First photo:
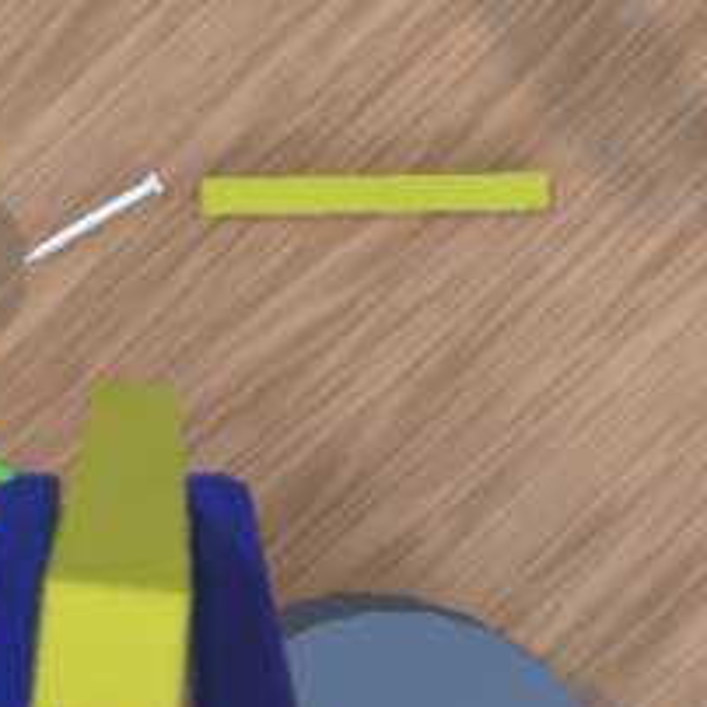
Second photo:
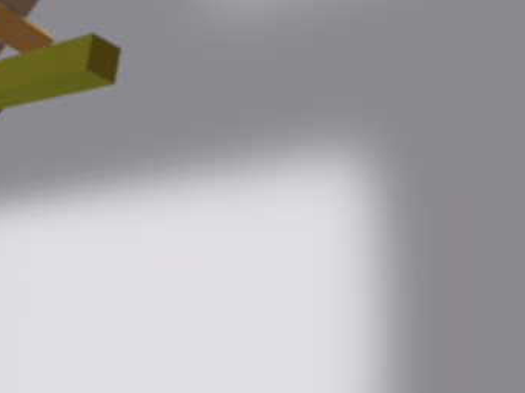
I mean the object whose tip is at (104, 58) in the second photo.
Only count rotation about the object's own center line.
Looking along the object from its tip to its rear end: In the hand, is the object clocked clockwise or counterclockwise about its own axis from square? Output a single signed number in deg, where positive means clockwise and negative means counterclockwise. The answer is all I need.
-6
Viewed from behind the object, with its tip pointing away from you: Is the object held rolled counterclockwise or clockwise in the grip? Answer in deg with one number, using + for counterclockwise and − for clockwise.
-6
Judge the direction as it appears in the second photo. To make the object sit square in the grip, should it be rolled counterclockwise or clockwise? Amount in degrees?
6° clockwise
